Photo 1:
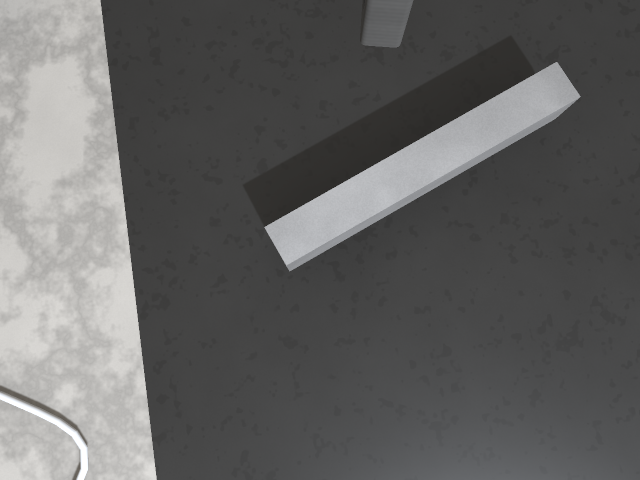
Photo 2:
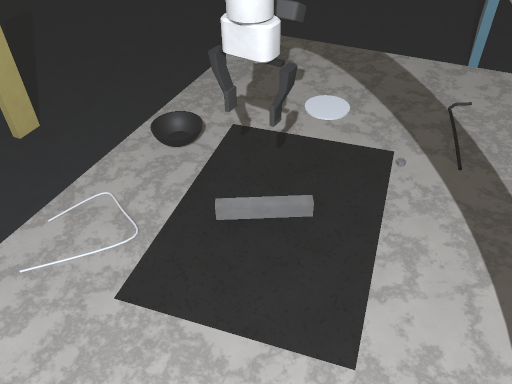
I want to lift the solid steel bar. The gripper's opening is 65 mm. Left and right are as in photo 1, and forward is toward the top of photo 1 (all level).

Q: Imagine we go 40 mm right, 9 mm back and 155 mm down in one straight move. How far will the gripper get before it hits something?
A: All the way
